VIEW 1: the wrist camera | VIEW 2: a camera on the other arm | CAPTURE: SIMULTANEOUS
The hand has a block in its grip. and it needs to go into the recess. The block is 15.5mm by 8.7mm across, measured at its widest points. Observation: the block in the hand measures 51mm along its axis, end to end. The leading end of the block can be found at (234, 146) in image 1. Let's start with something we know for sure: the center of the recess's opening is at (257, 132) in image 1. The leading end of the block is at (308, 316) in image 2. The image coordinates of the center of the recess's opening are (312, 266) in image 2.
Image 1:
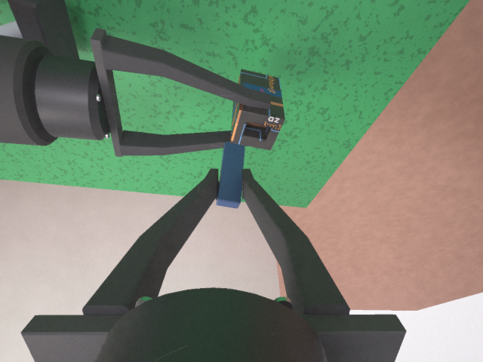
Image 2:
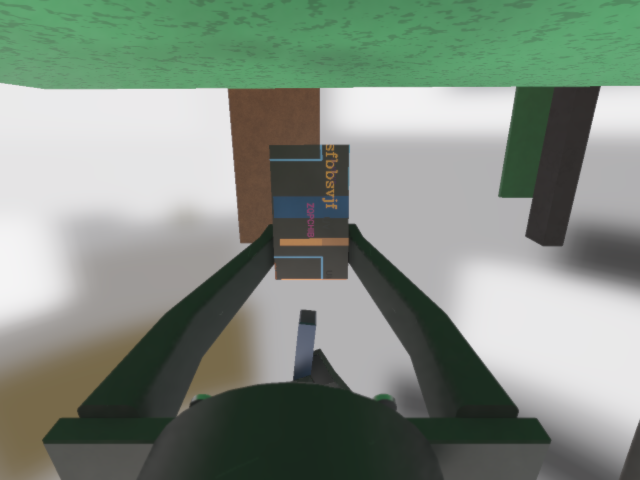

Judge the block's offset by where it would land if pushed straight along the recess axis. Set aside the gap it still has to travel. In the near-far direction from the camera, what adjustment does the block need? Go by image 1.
Move it farther from the camera.

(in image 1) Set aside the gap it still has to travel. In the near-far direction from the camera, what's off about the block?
It's too near the camera.

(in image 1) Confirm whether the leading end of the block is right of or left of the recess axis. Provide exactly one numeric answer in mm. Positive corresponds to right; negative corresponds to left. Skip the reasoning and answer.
-18.4

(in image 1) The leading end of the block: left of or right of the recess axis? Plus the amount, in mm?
left, 18.4 mm

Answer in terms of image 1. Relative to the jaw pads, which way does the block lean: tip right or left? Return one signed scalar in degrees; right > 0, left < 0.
3.9

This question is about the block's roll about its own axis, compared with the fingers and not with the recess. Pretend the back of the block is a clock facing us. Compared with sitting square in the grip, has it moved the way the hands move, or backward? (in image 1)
It has moved the way the hands move, 12.6°.

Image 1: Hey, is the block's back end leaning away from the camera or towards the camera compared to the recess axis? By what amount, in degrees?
away, 6.1°

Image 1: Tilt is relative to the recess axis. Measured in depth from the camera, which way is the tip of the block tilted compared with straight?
Toward the camera
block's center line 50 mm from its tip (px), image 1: (228, 203)
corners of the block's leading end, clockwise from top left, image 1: (226, 141), (243, 145), (241, 151), (224, 147)
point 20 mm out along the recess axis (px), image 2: (313, 300)
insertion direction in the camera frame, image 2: [-0.01, -0.96, -0.26]
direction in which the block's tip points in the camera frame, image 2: [0.11, -0.96, -0.24]
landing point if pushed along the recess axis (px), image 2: (307, 279)
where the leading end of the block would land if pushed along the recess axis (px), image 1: (235, 130)
